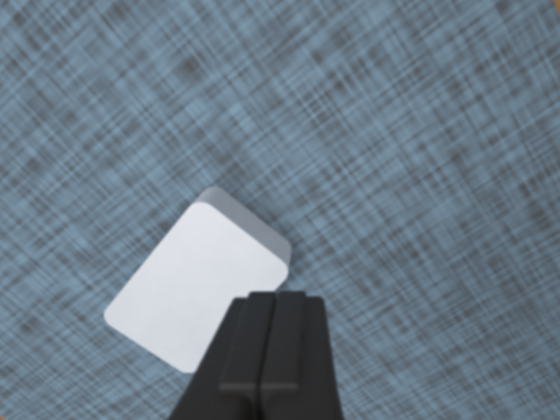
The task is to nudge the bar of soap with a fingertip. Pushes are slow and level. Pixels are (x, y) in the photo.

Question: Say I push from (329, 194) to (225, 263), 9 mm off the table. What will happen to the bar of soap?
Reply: It slides along with almost no turn.

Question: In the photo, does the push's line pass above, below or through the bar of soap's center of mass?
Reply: Through it

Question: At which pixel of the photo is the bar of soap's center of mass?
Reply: (200, 282)

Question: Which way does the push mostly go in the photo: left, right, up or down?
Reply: left
